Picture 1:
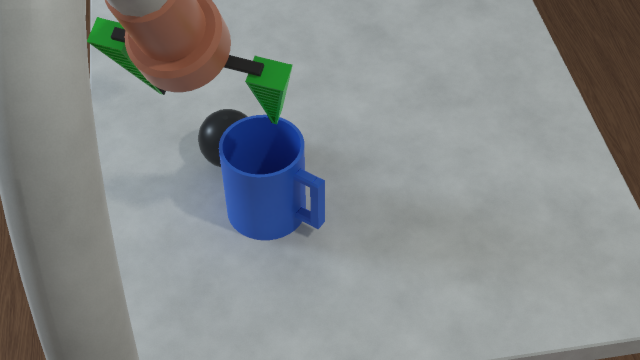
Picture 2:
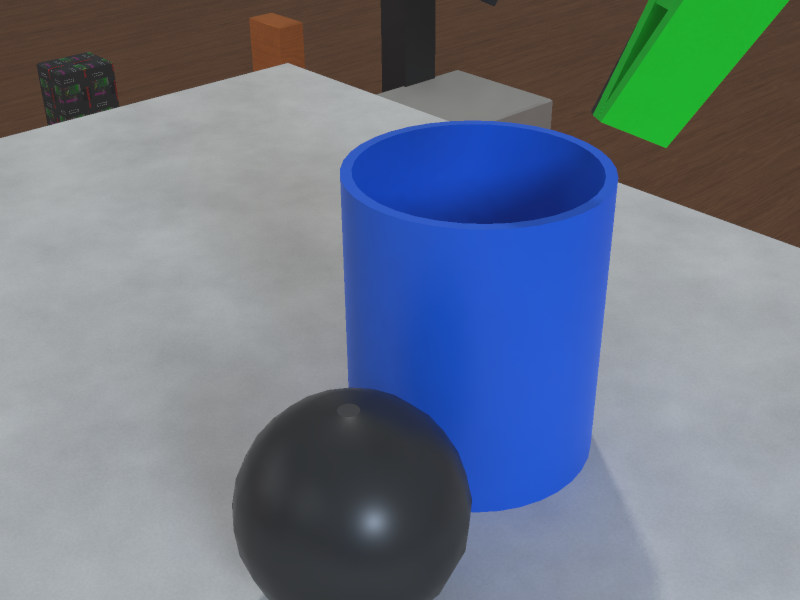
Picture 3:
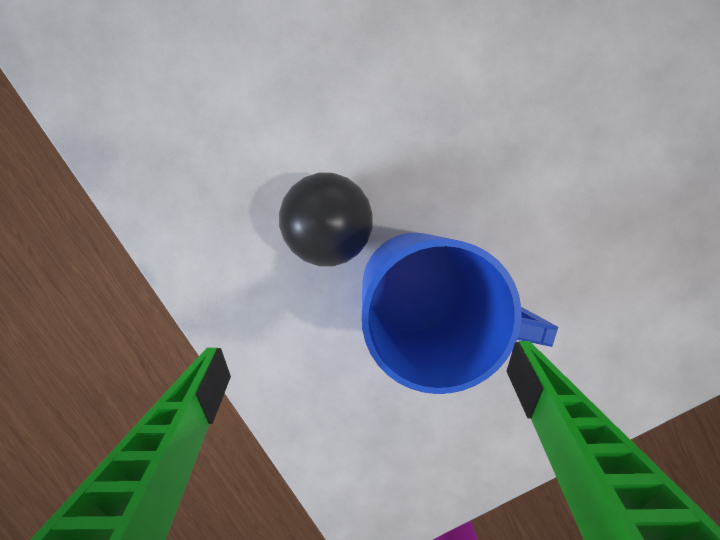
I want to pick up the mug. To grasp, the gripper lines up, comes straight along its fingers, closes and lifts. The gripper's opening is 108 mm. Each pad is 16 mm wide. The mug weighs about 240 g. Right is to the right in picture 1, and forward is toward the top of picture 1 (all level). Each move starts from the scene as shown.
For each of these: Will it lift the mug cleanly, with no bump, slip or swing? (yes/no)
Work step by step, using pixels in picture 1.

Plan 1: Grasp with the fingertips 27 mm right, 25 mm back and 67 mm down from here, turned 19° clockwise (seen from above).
Open fingertips: [211, 143] and [294, 196]
Their height above the table: 77 mm
Way in: clear.
The fingers overlap it by 26 mm from their tips.
Width at the pads: 78 mm
Once gripped, the pads press on it about 10° from head-on.
Weight: about 240 g
Center of mass: [269, 185]
The pads can hold that.
Answer: yes

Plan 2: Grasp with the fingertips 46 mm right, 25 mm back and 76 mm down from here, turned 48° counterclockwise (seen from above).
Open fingertips: [222, 195] and [321, 155]
Their height above the table: 68 mm
Way in: clear.
The fingers overlap it by 36 mm from their tips.
Width at the pads: 78 mm
Once gripped, the pads press on it about 10° from head-on.
Weight: about 240 g
Center of mass: [269, 185]
The pads can hold that.
Answer: yes

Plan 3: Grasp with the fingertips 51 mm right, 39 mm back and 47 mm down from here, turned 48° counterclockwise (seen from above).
Open fingertips: [223, 187] and [326, 145]
Their height above the table: 97 mm
Way in: clear.
The fingers overlap it by 4 mm from their tips.
They meet a corner or a slope.
That's too steep for friction to hold.
Answer: no

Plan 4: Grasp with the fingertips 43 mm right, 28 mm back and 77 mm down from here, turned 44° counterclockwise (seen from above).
Open fingertips: [217, 195] and [320, 161]
Their height above the table: 67 mm
Way in: clear.
The fingers overlap it by 37 mm from their tips.
Width at the pads: 78 mm
Once gripped, the pads press on it about 5° from head-on.
Weight: about 240 g
Center of mass: [269, 185]
The pads can hold that.
Answer: yes

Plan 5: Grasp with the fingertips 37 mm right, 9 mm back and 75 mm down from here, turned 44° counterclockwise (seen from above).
Open fingertips: [211, 178] and [314, 145]
Their height above the table: 69 mm
Way in: clear.
The fingers overlap it by 34 mm from their tips.
Width at the pads: 82 mm
Once gripped, the pads press on it head-on.
Weight: about 240 g
Center of mass: [269, 185]
The pads can hold that.
Answer: yes

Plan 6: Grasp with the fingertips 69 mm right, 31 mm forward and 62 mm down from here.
Open fingertips: [246, 110] and [347, 137]
Their height above the table: 83 mm
Way in: clear.
The fingers overlap it by 20 mm from their tips.
They only catch its edge, so the first finger pushes it aside.
Answer: no
